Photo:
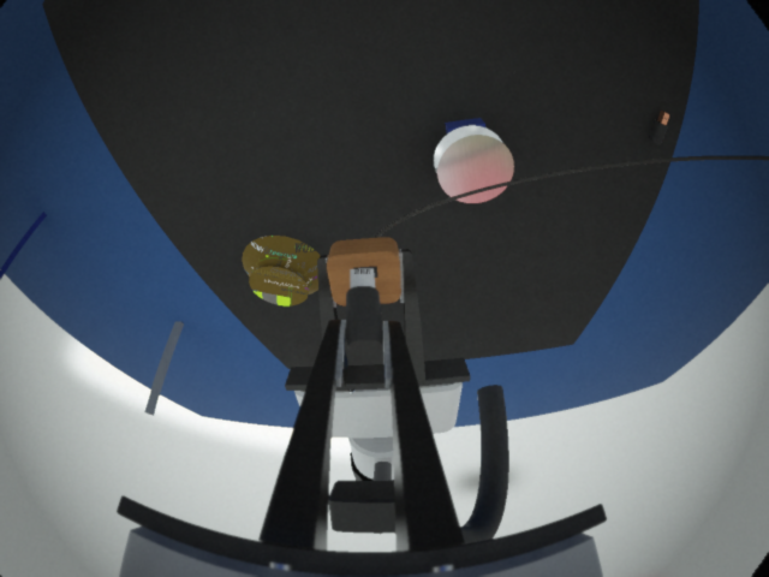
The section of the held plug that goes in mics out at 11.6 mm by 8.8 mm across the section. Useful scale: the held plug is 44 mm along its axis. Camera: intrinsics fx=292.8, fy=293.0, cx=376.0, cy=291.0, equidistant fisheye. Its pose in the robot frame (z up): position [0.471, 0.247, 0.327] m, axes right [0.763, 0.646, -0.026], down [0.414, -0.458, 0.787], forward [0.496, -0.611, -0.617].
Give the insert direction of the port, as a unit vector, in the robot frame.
[0.15, -0.23, -0.96]

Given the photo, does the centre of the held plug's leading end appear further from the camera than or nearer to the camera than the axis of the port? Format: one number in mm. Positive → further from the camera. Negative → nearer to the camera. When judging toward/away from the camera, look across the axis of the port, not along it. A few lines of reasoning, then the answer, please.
Tip at [361, 273], port at [365, 272]
Gap along the axis ≈ 1.9 mm
Pushed straight in, it lands at [361, 271]
Its miss has a component of 0.8 px nearer to the camera
Scale that way ≈ 1.66 px/mm
Offset = 0.8 / 1.66 = 0.5 mm
Final answer: -0.5

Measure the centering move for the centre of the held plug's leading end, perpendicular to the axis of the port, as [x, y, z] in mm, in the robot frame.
[1.9, 0.8, 0.1]

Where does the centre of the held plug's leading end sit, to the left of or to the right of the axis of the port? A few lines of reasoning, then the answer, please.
Tip at [361, 273], port at [365, 272]
Gap along the axis ≈ 1.9 mm
Pushed straight in, it lands at [361, 271]
Its miss has a component of 4.0 px to the left
Scale that way ≈ 1.98 px/mm
Offset = 4.0 / 1.98 = 2.0 mm
Final answer: left

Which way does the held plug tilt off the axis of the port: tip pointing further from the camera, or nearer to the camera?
nearer

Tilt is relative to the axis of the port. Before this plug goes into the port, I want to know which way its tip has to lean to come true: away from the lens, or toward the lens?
Away from the lens

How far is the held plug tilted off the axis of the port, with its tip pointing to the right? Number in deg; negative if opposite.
-4

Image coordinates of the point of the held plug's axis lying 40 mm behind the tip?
[364, 339]

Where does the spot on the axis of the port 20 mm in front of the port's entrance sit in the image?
[364, 296]

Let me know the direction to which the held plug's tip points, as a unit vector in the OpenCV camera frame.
[-0.07, -0.71, 0.70]

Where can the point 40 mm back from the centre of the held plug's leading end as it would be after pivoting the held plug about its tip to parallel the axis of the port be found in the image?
[358, 329]

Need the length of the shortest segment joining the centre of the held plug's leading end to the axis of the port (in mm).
2.1 mm
